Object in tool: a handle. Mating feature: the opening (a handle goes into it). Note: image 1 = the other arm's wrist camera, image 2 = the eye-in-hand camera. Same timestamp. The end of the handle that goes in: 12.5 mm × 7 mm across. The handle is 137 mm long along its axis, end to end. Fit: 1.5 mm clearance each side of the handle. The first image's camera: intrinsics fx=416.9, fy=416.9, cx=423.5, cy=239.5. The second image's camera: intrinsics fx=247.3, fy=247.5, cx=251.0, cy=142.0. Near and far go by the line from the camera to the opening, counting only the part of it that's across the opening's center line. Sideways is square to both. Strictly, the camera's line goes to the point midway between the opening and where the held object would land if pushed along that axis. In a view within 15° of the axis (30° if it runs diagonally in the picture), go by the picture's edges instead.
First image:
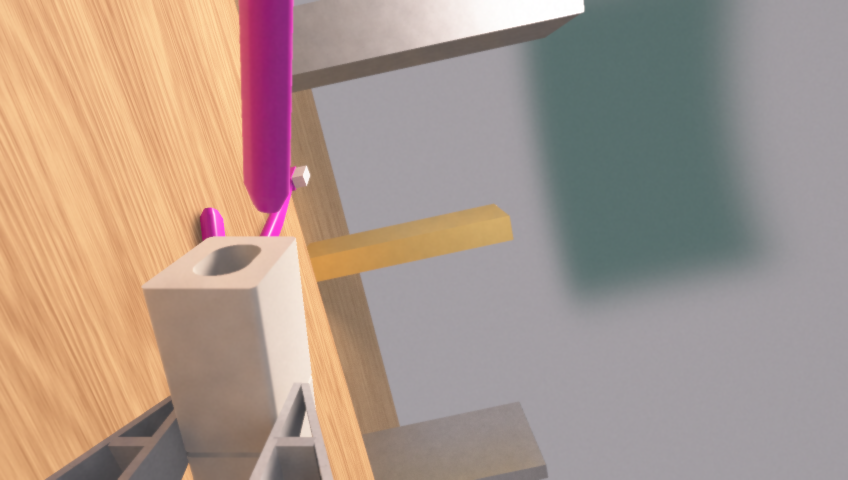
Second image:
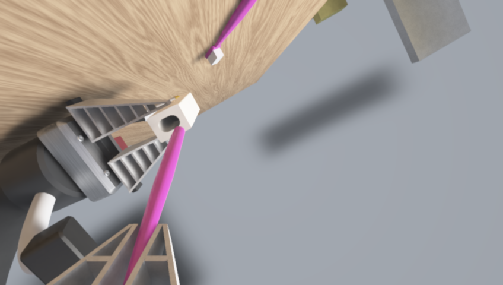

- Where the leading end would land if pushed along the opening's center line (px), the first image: (272, 248)
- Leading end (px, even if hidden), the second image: (178, 132)
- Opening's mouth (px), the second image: (169, 123)
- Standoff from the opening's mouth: 0.009 m
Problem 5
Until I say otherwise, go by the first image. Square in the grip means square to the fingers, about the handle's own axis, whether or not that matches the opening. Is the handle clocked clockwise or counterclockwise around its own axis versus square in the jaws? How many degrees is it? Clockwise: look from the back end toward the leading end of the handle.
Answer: Clockwise, 32.4 deg
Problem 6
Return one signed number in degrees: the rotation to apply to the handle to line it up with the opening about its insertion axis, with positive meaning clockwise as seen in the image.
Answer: 33.9
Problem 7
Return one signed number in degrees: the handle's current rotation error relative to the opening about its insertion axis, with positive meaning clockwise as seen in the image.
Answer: -33.9
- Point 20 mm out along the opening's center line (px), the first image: (210, 154)
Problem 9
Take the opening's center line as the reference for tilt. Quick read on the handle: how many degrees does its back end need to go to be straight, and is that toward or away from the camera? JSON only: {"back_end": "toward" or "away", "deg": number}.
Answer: {"back_end": "away", "deg": 5.9}
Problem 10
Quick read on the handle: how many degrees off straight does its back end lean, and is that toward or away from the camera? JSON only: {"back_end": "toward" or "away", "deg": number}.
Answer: {"back_end": "toward", "deg": 5.9}
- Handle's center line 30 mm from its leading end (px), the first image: (265, 40)
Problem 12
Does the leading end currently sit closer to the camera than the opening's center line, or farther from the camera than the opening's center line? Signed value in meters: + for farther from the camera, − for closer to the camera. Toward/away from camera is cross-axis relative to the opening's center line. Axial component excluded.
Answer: 0.002
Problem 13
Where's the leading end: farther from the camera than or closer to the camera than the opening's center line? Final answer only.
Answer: Farther
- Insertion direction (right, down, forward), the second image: [-0.11, -0.31, 0.94]
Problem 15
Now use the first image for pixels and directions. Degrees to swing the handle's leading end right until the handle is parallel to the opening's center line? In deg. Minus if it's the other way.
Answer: 6.5
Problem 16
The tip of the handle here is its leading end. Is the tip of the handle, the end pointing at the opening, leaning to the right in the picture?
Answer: No
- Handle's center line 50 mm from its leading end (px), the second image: (165, 173)
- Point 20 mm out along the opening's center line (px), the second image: (162, 131)
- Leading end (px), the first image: (266, 206)
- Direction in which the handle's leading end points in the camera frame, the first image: [-0.14, 0.91, 0.39]
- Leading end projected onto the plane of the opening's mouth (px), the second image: (180, 128)
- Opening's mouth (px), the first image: (229, 258)
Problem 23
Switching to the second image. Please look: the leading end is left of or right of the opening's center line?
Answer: Right
